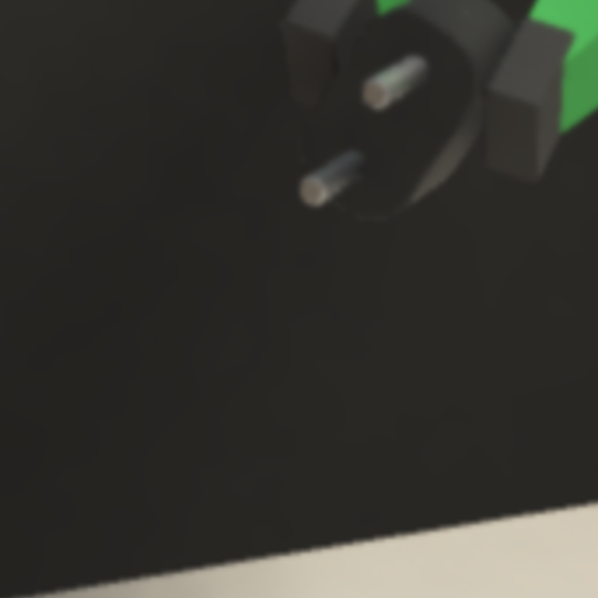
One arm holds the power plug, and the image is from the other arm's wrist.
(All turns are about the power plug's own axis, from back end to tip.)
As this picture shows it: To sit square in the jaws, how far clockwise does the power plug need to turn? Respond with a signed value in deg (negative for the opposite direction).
-20
